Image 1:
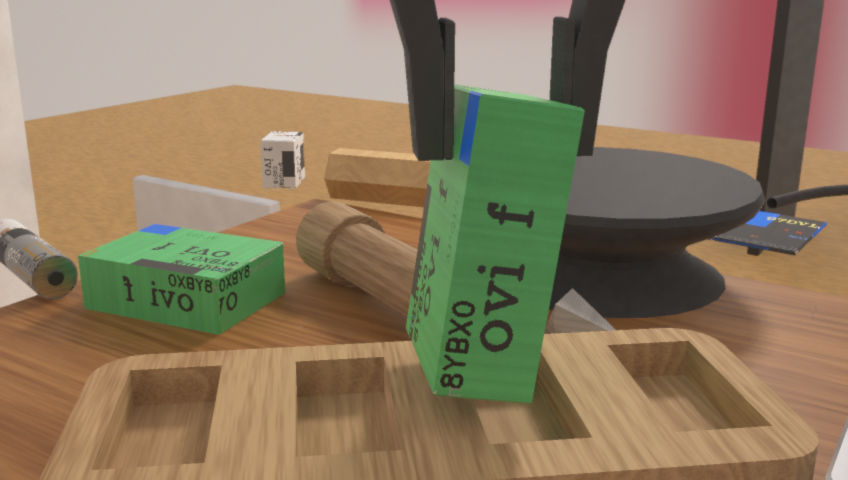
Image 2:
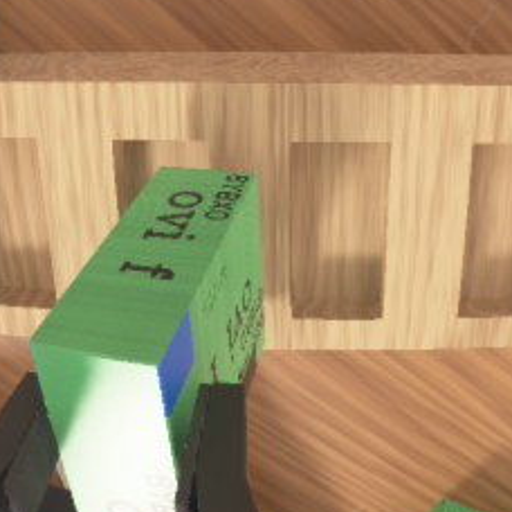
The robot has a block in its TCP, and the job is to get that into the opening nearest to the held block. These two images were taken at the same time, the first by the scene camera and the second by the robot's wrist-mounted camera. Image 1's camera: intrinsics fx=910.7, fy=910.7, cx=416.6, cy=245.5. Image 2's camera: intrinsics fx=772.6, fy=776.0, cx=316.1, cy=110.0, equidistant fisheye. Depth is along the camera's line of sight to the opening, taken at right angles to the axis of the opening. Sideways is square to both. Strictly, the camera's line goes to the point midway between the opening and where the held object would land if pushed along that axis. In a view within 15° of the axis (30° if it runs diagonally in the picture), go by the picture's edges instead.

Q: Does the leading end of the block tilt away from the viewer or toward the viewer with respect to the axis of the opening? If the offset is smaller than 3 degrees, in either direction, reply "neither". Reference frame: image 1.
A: toward
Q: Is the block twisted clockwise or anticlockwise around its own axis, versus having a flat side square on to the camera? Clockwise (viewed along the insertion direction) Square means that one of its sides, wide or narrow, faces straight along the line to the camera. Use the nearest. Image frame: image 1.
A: anticlockwise
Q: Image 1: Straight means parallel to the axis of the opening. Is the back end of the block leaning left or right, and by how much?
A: Right, 8°
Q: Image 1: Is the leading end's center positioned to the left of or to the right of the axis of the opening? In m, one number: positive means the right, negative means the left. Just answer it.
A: -0.0131
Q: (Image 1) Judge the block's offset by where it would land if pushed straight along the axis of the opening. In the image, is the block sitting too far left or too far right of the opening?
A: Left
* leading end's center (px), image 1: x=462, y=363
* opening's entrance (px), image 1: x=517, y=391
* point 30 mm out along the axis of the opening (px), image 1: x=521, y=273
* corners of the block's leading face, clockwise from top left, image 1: x=407, y=330, x=485, y=338, x=528, y=403, x=434, y=395
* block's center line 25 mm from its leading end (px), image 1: x=479, y=262
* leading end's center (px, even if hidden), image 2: x=215, y=257
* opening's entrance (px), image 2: x=165, y=232
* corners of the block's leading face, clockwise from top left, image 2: x=164, y=167, x=255, y=173, x=264, y=338, x=182, y=328
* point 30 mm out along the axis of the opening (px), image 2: x=139, y=295
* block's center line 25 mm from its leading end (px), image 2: x=183, y=321
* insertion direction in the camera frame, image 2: [0.00, -0.28, 0.96]
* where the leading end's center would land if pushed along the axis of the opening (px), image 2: x=219, y=244
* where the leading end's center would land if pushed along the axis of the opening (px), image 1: x=462, y=389
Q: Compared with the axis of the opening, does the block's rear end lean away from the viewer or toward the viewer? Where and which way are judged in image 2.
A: away
